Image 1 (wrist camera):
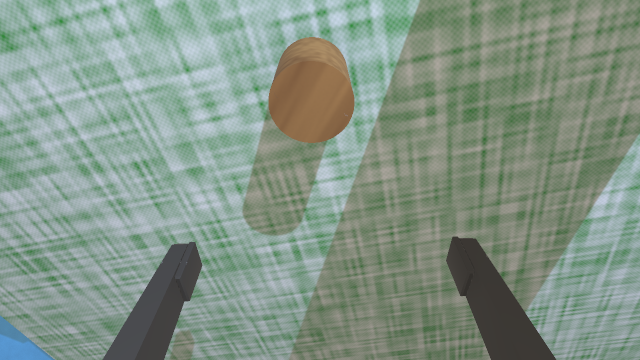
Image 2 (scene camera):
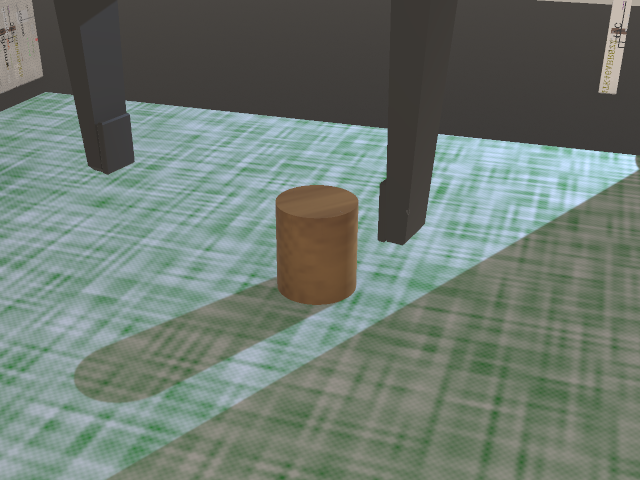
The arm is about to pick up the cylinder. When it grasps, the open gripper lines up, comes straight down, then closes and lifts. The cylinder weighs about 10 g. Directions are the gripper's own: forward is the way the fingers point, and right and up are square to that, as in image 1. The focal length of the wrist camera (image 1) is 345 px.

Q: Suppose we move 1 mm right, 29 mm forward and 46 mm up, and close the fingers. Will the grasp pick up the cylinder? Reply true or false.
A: true
